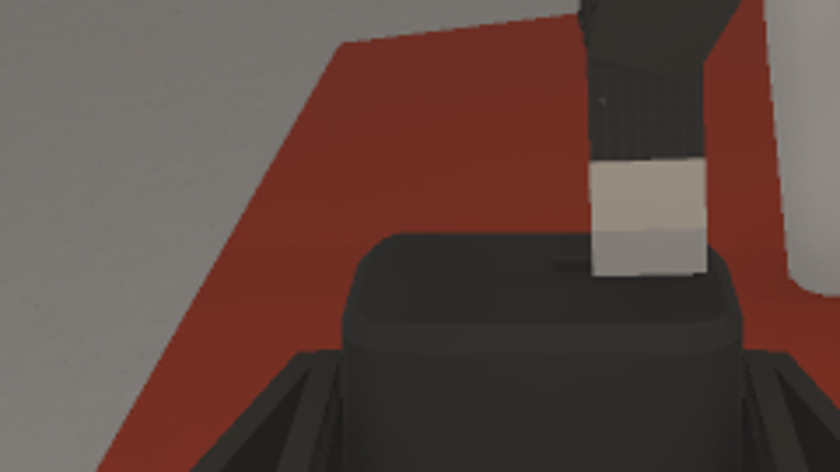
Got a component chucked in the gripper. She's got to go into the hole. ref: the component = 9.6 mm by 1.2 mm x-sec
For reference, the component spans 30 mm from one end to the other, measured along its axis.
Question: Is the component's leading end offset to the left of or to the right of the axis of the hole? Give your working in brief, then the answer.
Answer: Tip at (649, 271), hole at (617, 264)
Gap along the axis ≈ 0.3 mm
Pushed straight in, it lands at (649, 275)
Its miss has a component of 32.2 px to the right
Scale that way ≈ 11.73 px/mm
Offset = 32.2 / 11.73 = 2.7 mm
=> right
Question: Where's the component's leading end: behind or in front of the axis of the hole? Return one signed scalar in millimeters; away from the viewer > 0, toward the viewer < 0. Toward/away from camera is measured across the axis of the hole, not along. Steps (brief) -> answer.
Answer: Tip at (649, 271), hole at (617, 264)
Gap along the axis ≈ 0.3 mm
Pushed straight in, it lands at (649, 275)
Its miss has a component of 9.7 px toward the viewer
Scale that way ≈ 5.86 px/mm
Offset = 9.7 / 5.86 = 1.7 mm
=> -1.7
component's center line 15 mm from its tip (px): (645, 100)
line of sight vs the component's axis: 63°
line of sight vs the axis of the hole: 62°
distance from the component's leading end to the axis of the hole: 3.2 mm
